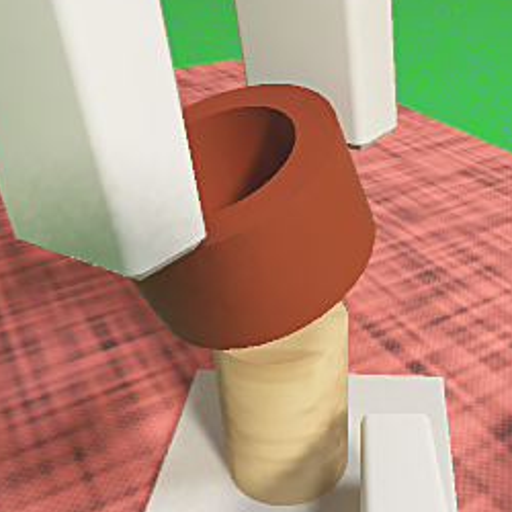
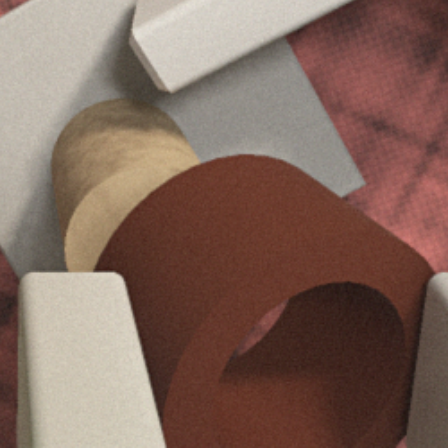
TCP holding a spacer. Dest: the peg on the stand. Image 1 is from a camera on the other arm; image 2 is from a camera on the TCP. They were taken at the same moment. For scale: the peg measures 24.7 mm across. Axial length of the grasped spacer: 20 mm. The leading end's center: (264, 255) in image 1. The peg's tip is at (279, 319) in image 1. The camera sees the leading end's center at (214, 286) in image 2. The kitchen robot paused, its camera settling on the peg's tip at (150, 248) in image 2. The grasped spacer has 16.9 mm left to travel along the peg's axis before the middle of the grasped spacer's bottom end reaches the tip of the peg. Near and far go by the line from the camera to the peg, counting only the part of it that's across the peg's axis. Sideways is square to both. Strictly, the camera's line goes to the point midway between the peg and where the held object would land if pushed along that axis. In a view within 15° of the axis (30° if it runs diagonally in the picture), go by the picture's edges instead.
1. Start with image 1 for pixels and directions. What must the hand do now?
Swing the spacer's back end 18° right and 11° to the far side, pivoting on its leading end. Move the spacer 1.8 mm right and 5.7 mm to the far side. Then slide it straight on.
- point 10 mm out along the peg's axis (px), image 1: (276, 272)
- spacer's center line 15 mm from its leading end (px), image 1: (225, 185)
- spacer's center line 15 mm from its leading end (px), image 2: (285, 356)
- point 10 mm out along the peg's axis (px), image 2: (162, 279)
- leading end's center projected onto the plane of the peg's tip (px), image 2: (189, 232)
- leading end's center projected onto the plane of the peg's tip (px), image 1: (270, 339)
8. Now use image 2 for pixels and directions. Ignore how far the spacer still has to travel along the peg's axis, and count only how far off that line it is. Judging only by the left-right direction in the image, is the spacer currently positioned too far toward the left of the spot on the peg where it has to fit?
No
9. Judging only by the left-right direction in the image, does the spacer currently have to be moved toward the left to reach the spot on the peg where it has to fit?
Yes
